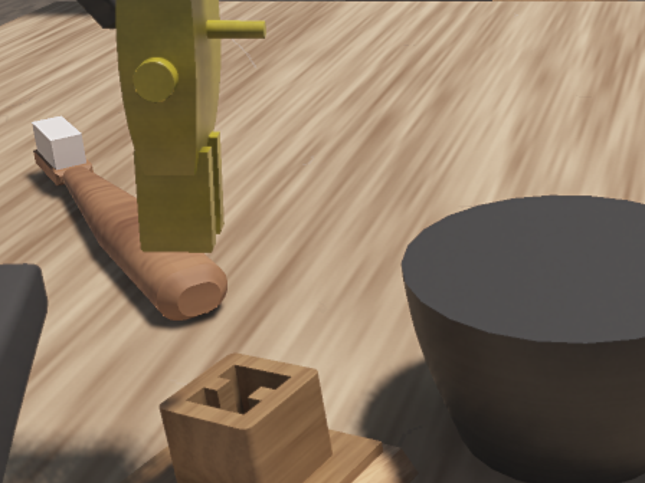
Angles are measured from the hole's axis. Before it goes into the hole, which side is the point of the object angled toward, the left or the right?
It's angled toward the left.
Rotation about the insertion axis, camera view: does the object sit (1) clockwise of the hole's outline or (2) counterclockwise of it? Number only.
2
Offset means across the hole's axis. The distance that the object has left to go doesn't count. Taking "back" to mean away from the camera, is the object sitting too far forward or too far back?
too far back
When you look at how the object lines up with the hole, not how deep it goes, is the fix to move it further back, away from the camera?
No
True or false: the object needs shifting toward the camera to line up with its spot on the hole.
True
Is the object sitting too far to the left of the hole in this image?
Yes
